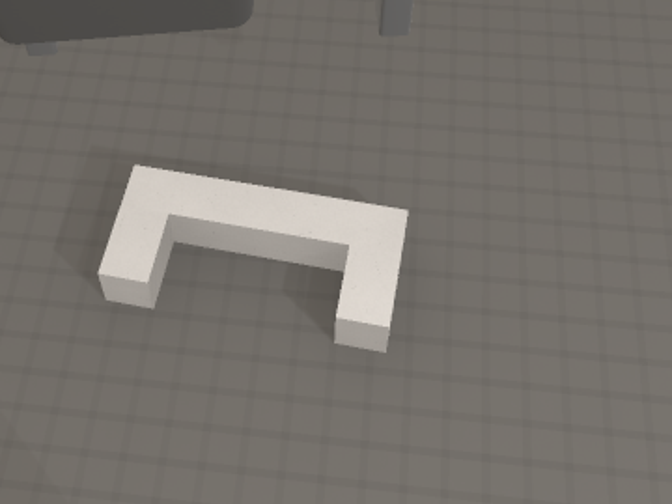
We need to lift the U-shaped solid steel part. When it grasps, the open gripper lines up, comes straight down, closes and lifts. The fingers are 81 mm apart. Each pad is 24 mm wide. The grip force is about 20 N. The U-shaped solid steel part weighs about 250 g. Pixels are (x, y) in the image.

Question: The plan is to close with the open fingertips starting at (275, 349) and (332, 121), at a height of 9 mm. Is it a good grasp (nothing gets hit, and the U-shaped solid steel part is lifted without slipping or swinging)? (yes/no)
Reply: yes
